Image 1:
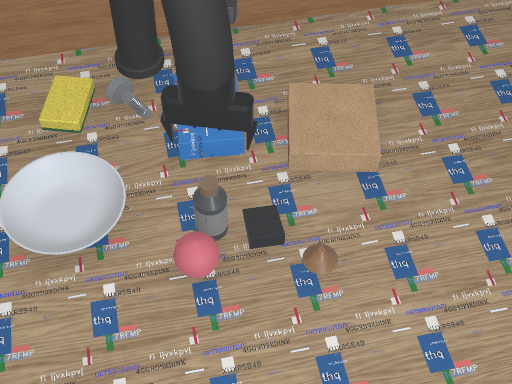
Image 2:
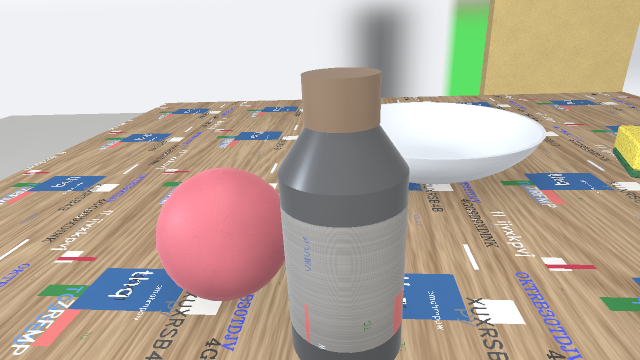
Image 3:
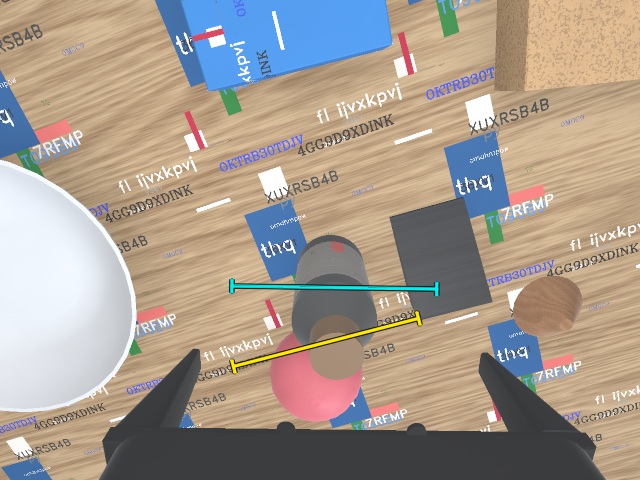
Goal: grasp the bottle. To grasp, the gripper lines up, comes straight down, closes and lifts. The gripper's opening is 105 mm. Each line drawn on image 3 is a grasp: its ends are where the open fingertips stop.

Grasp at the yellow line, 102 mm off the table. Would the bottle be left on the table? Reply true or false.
false
